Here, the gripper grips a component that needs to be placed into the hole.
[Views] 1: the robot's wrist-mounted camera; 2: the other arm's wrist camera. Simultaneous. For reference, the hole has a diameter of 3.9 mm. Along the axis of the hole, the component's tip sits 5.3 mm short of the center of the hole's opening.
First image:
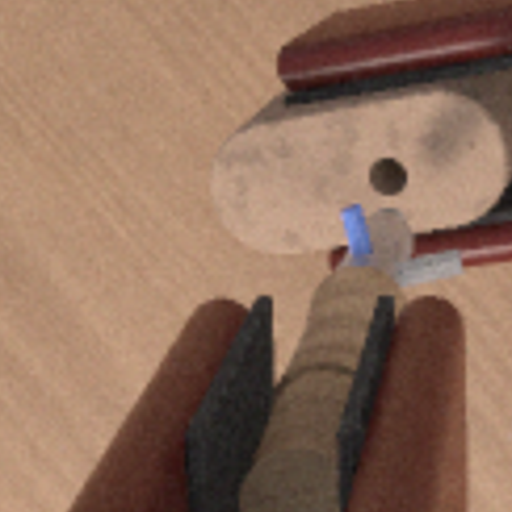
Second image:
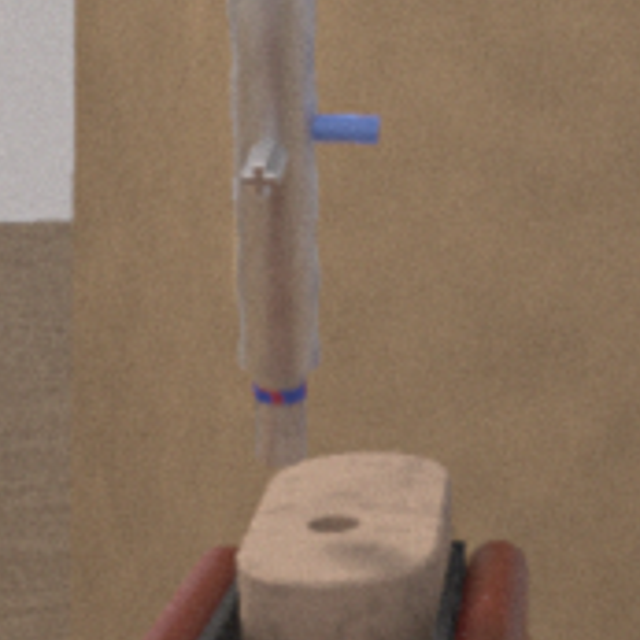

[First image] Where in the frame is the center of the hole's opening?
[388, 177]

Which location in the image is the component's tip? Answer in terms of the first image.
[388, 225]

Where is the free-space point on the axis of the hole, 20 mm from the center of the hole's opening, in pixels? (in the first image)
[334, 239]

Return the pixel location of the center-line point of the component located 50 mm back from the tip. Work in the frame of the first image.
[343, 364]

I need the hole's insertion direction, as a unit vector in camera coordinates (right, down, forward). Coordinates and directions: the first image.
[0.20, -0.28, 0.94]

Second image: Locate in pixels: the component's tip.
[281, 456]

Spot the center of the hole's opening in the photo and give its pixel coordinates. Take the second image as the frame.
[334, 524]

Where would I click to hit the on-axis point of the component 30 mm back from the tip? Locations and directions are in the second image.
[273, 36]

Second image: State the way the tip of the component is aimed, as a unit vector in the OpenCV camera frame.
[-0.03, 0.90, 0.44]

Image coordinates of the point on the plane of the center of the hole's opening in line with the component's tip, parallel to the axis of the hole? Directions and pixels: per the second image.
[285, 527]

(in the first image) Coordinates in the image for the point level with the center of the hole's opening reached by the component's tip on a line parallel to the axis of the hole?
[401, 208]

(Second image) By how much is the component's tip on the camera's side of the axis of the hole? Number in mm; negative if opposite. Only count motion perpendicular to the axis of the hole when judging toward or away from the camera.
0

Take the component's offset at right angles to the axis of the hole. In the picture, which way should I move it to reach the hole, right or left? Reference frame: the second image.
right

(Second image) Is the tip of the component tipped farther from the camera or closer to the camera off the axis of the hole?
Farther

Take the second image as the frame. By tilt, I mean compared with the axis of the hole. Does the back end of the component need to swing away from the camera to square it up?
Yes
